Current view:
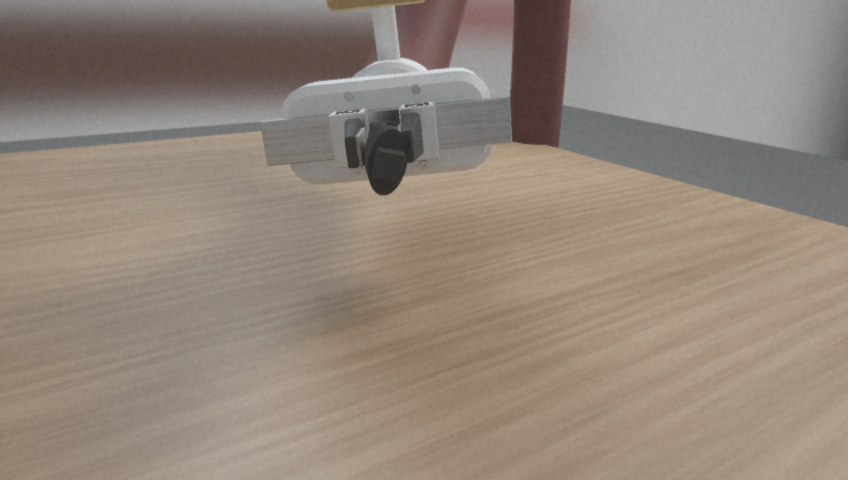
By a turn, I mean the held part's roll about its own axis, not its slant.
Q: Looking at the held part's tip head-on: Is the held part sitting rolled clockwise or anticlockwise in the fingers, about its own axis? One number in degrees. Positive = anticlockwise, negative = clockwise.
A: -17.8

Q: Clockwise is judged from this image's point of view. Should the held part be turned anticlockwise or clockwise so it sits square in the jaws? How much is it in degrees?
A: anticlockwise, 17.8 degrees

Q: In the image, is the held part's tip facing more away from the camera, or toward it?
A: toward
